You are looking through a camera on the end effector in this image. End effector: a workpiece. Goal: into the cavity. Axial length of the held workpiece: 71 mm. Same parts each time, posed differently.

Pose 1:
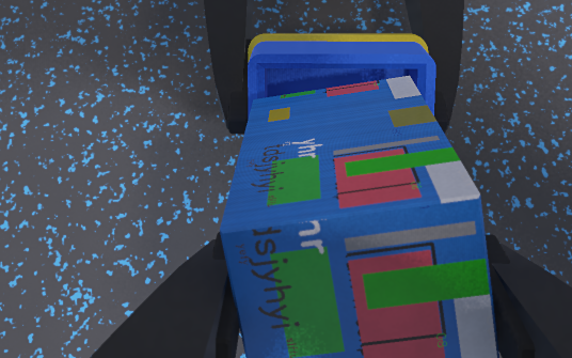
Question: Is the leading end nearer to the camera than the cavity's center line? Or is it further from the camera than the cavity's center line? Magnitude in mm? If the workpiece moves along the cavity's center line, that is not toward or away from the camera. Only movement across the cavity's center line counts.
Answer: 0.8 mm further
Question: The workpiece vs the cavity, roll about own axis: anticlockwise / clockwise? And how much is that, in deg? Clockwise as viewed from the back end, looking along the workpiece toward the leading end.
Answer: 9 deg anticlockwise
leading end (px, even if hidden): [342, 160]

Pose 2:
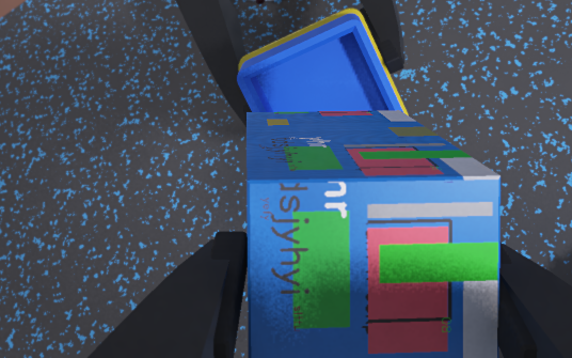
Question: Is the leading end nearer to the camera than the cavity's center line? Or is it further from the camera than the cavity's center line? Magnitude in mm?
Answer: 1.3 mm further
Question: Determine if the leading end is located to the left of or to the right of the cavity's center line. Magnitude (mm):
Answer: 2.0 mm left
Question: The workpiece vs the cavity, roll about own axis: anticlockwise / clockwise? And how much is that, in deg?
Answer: 25 deg clockwise
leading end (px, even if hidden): [323, 187]

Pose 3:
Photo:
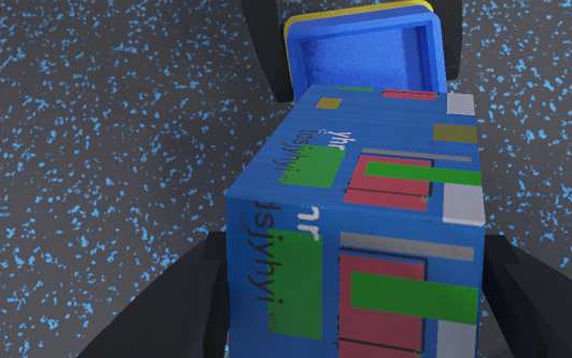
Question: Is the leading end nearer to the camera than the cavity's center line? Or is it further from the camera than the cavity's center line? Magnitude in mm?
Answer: 2.8 mm further
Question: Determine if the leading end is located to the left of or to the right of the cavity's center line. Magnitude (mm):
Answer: 1.7 mm left
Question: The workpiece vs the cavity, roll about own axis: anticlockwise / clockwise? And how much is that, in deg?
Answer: 8 deg clockwise
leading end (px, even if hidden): [387, 163]

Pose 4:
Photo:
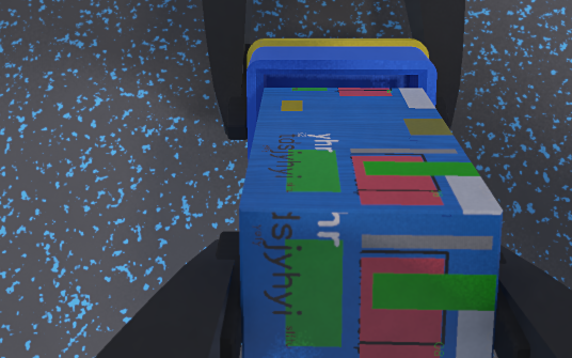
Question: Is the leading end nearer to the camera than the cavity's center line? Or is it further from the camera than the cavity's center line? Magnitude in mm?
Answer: 0.0 mm
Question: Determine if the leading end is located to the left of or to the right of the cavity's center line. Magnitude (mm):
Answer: 0.0 mm
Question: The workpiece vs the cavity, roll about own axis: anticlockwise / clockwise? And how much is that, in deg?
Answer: 0 deg
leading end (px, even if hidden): [341, 161]
